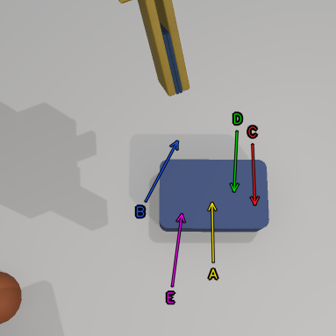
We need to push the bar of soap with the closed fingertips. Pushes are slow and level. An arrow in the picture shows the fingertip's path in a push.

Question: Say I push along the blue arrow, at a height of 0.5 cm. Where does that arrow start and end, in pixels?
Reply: From (145, 201) to (177, 141)

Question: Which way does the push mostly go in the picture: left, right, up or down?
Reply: up

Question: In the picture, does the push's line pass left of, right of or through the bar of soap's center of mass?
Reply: Left of it

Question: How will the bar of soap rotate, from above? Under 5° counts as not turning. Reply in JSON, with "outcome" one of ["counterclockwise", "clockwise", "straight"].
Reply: {"outcome": "clockwise"}
